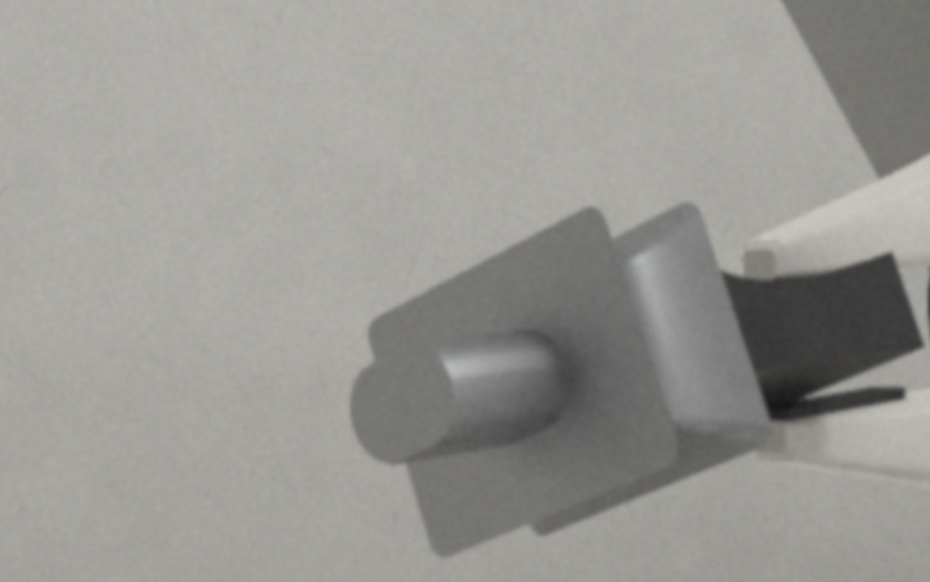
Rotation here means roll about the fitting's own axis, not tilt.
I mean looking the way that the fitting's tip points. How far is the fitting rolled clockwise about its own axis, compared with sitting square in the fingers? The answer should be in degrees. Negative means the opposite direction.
19
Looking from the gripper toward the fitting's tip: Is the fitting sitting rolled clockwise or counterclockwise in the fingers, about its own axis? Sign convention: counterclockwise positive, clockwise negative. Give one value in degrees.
-19
